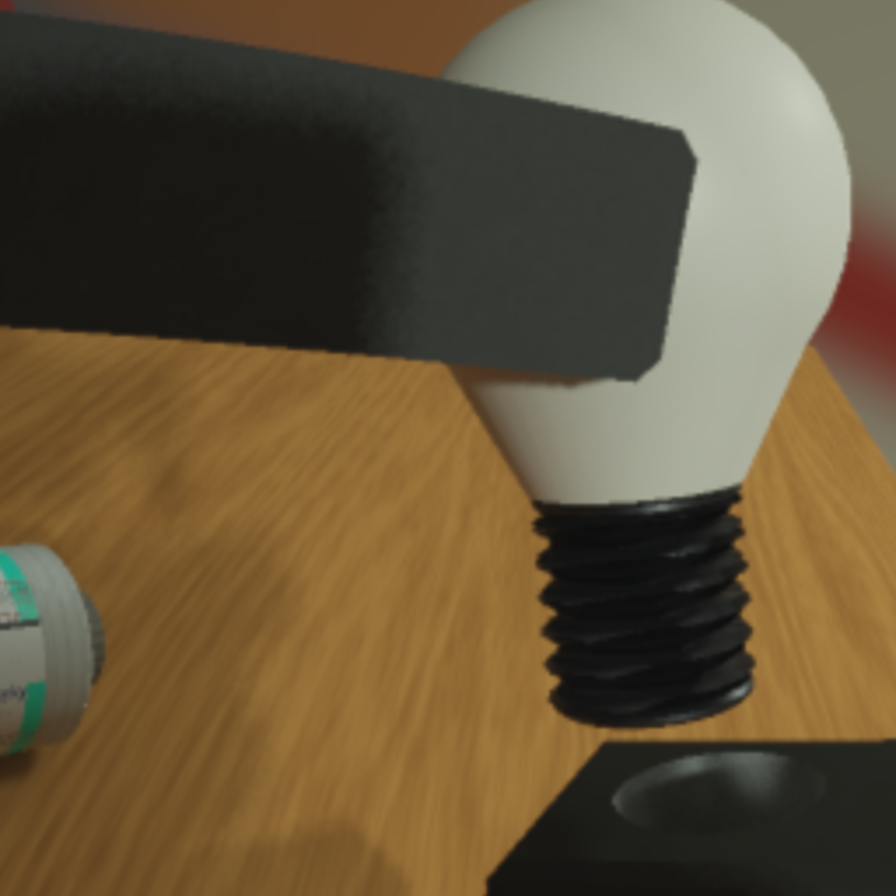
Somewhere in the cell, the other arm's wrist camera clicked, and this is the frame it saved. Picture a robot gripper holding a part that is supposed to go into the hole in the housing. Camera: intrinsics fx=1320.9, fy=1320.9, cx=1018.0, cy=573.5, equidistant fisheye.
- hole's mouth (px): [720, 790]
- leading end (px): [653, 696]
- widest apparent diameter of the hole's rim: 213 px
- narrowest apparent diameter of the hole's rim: 79 px
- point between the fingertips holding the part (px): [668, 265]
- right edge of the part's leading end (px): [749, 688]
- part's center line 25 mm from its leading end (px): [628, 379]
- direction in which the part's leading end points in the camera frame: [0.02, 0.97, 0.23]
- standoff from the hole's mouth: 8 mm
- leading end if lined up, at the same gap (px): [710, 692]
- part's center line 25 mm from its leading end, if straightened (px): [627, 379]
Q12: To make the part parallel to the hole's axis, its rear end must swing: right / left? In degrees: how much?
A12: 0 degrees
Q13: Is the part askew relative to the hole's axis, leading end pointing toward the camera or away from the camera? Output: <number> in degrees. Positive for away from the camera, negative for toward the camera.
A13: 0
